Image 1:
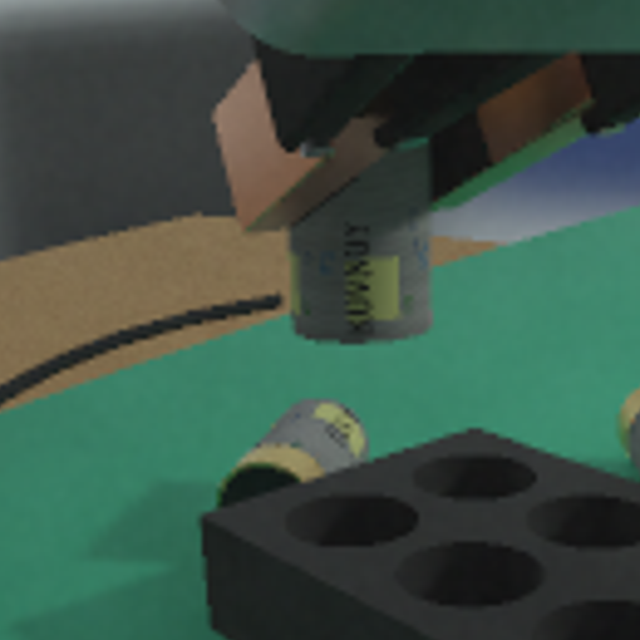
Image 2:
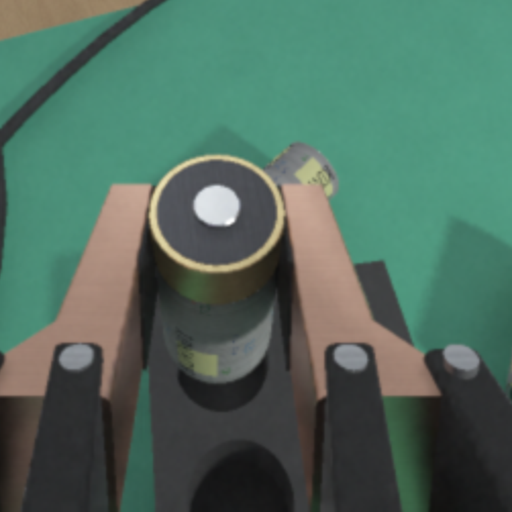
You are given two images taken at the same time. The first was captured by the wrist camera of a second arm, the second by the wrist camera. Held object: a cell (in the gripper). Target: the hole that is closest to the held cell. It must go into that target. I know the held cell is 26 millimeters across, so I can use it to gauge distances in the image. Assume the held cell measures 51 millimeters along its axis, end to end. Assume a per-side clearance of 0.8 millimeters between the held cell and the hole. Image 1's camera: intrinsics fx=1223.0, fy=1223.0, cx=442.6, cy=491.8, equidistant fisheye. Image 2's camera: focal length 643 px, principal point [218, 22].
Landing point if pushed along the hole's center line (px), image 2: [218, 390]
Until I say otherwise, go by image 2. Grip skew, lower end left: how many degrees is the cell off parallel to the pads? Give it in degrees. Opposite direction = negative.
0.4
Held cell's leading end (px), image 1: [362, 327]
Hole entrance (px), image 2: [221, 359]
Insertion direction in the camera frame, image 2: [0.01, 0.75, 0.66]
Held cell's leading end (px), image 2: [217, 326]
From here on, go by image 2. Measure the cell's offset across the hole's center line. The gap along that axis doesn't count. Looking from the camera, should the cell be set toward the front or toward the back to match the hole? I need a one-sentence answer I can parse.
It should be set toward the back.
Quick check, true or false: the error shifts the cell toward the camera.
True
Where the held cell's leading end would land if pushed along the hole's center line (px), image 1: [369, 533]
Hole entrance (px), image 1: [351, 519]
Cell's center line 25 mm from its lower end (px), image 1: [358, 194]
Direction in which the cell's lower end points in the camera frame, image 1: [0.01, 0.93, 0.36]
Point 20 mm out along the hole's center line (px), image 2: [221, 330]
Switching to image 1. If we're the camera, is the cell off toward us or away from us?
toward us
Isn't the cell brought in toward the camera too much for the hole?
Yes
